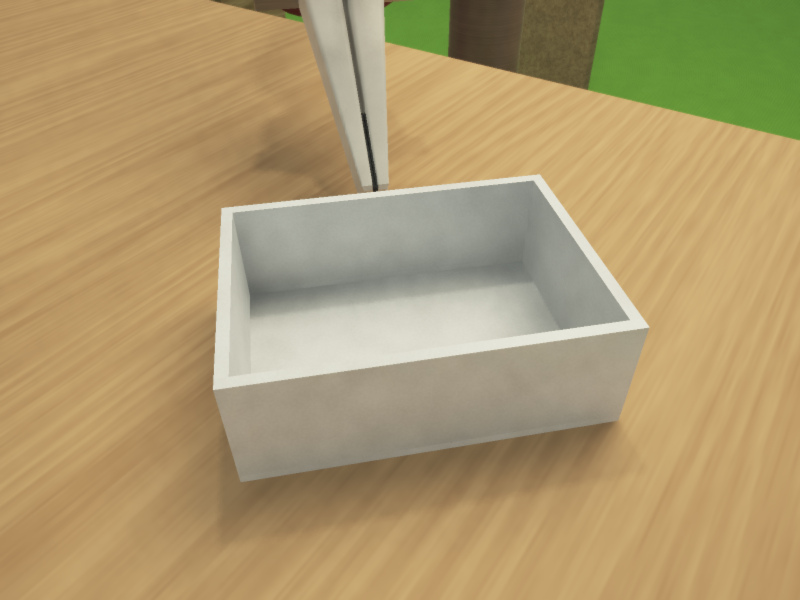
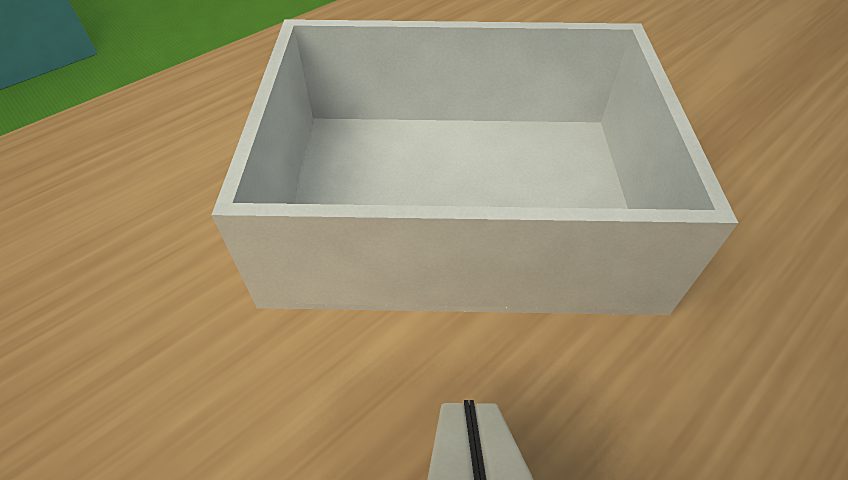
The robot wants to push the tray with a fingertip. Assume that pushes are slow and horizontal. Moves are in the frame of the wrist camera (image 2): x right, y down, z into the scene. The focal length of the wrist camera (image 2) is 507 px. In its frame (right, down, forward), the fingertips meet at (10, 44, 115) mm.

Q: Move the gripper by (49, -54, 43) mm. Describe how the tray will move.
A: It slides, and turns counterclockwise by about 25° (seen from above).

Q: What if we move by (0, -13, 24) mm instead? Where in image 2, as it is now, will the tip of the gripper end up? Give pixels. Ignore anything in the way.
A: (460, 352)

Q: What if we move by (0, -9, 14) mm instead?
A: (462, 376)
